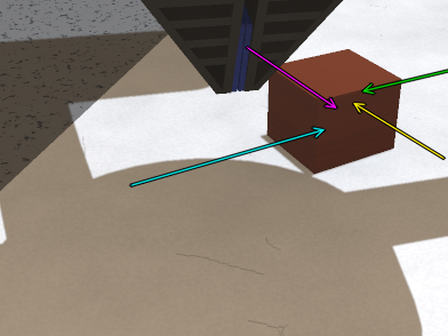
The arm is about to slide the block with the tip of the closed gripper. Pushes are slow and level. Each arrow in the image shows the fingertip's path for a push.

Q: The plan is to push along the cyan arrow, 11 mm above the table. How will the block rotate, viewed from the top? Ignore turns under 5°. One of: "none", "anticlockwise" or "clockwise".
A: anticlockwise
